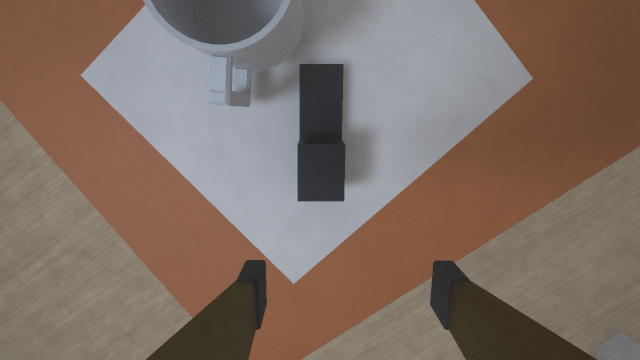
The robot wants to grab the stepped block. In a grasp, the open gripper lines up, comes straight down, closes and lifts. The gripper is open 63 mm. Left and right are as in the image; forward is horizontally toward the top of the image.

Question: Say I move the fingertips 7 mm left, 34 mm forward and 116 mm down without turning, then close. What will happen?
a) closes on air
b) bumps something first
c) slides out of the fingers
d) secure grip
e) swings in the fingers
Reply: a
